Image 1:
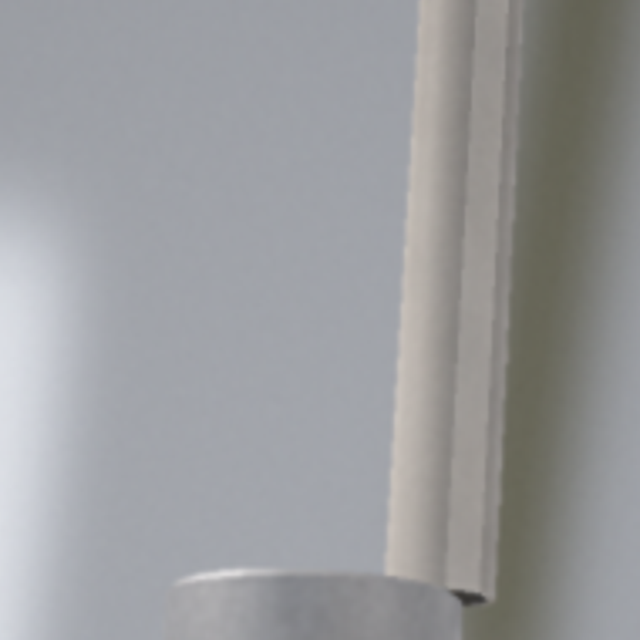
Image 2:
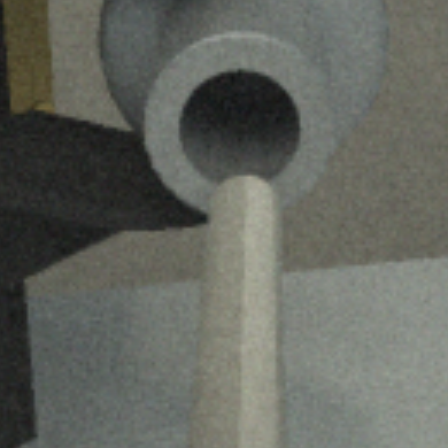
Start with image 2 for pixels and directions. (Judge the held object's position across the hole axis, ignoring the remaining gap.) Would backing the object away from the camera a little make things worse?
Yes

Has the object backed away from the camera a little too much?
Yes

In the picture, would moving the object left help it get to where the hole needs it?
Yes

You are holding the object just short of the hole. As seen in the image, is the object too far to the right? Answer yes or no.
Yes

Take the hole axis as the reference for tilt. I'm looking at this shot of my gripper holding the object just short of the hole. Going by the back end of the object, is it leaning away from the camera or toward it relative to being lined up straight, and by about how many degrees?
Away from the camera, 2°
